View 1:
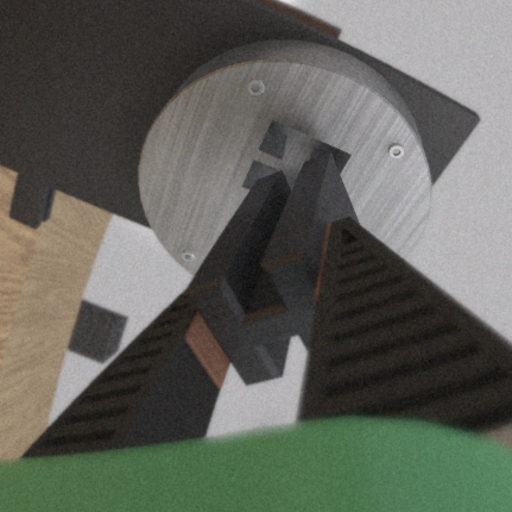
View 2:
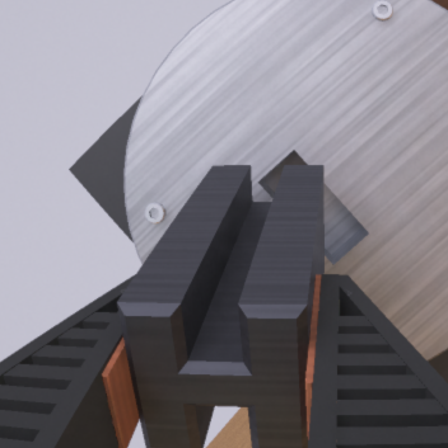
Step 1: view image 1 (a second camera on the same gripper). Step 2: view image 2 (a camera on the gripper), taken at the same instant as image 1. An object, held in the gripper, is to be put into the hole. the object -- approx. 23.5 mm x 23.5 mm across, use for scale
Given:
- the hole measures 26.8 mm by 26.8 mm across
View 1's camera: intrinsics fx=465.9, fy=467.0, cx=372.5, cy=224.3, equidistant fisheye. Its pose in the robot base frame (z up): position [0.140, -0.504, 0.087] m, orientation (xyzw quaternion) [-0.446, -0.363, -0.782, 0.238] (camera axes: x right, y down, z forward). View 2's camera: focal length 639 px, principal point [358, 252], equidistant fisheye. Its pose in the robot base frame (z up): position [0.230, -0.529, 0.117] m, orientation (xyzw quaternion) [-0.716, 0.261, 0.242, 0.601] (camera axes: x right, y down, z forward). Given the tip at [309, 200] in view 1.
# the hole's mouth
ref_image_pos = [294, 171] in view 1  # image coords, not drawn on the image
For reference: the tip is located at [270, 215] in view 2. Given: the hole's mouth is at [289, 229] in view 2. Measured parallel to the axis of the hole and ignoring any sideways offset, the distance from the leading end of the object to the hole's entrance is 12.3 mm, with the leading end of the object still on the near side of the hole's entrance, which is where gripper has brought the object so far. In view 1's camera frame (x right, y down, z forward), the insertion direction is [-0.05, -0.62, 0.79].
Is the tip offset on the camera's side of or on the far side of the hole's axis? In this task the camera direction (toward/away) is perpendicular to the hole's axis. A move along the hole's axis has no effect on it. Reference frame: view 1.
far side
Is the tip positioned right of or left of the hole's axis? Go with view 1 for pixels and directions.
right
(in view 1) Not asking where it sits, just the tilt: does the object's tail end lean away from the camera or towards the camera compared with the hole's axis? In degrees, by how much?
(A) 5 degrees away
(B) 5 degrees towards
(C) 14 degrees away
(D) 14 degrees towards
D
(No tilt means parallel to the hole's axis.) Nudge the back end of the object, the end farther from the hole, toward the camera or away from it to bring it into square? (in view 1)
Away from it
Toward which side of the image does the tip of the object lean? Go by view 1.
Right
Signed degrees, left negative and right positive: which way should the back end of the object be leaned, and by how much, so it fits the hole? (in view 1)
+5°
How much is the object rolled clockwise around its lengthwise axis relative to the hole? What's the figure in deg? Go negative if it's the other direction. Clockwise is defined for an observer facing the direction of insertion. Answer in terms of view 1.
41
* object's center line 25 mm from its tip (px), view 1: [298, 235]
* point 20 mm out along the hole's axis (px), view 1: [288, 208]
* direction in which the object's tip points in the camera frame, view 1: [-0.02, -0.39, 0.92]
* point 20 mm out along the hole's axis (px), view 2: [286, 240]
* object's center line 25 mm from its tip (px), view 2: [255, 262]
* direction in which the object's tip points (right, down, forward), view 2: [-0.02, -0.39, 0.92]
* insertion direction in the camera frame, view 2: [-0.08, -0.15, 0.99]
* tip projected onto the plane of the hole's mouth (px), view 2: [273, 210]
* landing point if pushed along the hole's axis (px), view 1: [311, 178]
